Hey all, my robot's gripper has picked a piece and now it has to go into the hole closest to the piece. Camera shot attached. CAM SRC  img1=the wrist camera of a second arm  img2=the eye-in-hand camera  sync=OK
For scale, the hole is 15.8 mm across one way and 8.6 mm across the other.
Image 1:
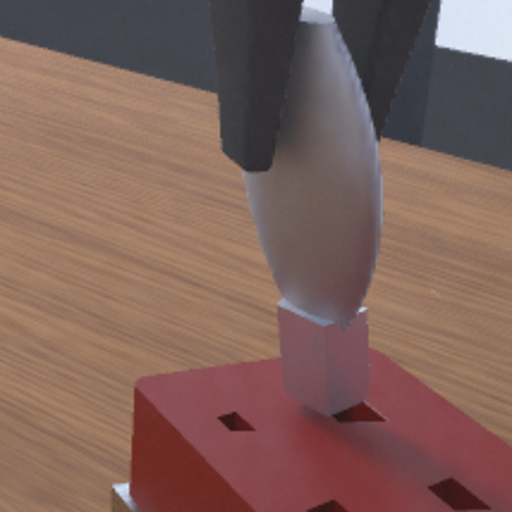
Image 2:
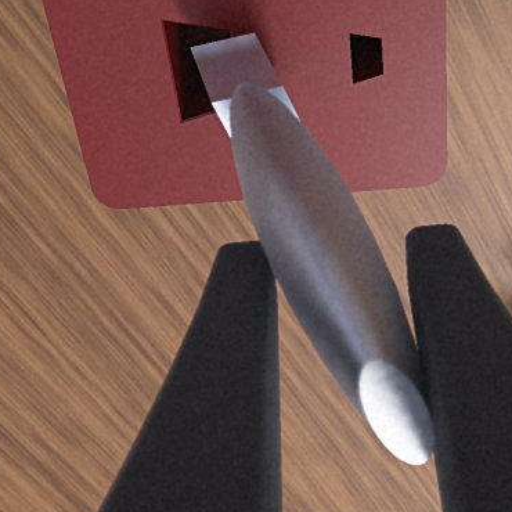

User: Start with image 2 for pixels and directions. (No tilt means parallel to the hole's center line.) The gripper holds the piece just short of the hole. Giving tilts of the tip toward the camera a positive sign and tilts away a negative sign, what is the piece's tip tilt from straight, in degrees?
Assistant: -9°
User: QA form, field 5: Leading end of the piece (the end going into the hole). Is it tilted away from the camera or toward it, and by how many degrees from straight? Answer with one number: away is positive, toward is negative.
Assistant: 9°
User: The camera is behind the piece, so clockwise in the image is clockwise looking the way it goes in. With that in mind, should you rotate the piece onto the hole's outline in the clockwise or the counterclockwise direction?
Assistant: Rotate it in the clockwise direction.
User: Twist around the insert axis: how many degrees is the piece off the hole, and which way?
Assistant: 18°, counterclockwise
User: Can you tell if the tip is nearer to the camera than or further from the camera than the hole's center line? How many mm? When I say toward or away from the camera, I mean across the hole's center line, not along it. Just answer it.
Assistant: 1 mm nearer
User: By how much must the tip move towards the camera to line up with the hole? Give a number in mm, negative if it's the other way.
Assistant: -1
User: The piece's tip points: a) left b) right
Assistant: a
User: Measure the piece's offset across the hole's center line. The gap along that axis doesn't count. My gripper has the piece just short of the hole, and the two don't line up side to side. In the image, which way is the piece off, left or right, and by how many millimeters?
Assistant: Right, 5 mm
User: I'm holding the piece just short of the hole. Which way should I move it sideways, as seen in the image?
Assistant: Left.
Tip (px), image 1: (322, 398)
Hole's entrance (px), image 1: (344, 405)
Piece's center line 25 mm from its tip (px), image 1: (315, 280)
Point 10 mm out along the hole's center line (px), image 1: (351, 355)
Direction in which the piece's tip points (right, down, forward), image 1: [0.12, 0.79, 0.60]
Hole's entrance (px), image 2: (203, 70)
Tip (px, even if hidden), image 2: (240, 74)
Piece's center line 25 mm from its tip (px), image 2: (278, 157)
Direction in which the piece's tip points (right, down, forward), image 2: [-0.24, -0.50, 0.83]
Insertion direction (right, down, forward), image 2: [-0.02, -0.62, 0.78]
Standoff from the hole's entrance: 2 mm
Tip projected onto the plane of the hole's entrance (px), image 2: (241, 65)
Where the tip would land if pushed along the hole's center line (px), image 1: (320, 409)
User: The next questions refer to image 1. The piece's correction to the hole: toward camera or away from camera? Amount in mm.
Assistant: Away from camera, 3 mm.
